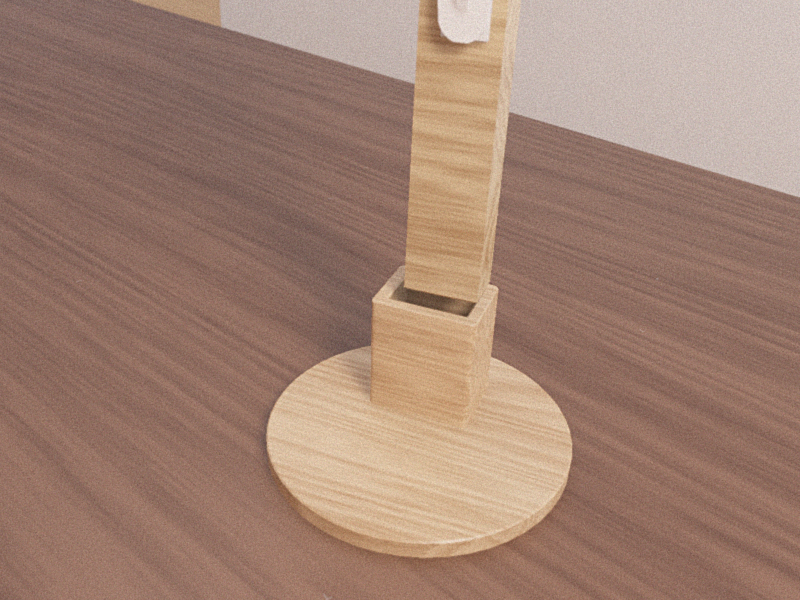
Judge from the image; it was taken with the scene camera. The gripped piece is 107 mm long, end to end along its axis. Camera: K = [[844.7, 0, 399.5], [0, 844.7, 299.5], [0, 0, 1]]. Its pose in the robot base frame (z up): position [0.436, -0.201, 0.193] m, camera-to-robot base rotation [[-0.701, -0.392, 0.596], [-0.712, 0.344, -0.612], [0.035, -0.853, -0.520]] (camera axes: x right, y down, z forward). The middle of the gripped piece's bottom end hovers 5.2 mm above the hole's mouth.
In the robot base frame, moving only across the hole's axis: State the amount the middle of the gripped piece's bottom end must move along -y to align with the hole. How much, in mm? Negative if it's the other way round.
1
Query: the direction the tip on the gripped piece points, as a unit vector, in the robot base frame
[-0.01, 0.02, -1.00]
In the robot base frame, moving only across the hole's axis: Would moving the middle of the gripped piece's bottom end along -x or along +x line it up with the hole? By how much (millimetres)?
5 mm +x
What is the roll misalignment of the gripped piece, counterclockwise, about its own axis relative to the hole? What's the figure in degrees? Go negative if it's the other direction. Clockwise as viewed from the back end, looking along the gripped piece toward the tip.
2
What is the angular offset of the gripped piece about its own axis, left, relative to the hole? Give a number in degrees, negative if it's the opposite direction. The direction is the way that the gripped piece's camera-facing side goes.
-2
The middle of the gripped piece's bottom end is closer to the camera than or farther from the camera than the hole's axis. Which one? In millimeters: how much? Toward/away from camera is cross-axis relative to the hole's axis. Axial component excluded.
4 mm closer
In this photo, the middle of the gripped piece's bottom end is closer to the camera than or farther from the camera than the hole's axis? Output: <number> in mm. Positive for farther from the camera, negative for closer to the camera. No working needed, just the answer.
-4
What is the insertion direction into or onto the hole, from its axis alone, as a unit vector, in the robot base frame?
[0.00, 0.00, -1.00]
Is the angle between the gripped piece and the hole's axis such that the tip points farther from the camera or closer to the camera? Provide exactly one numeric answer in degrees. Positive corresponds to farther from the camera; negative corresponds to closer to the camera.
-1
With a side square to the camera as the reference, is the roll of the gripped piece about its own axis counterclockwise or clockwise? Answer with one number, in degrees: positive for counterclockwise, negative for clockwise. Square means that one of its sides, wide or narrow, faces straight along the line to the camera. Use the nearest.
-15
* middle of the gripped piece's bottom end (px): [447, 286]
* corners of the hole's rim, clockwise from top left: [408, 272], [483, 289], [466, 316], [387, 297]
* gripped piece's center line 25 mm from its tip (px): [453, 215]
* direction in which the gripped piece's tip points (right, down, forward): [-0.04, 0.86, 0.50]
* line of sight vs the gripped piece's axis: 61°
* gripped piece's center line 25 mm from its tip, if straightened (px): [452, 216]
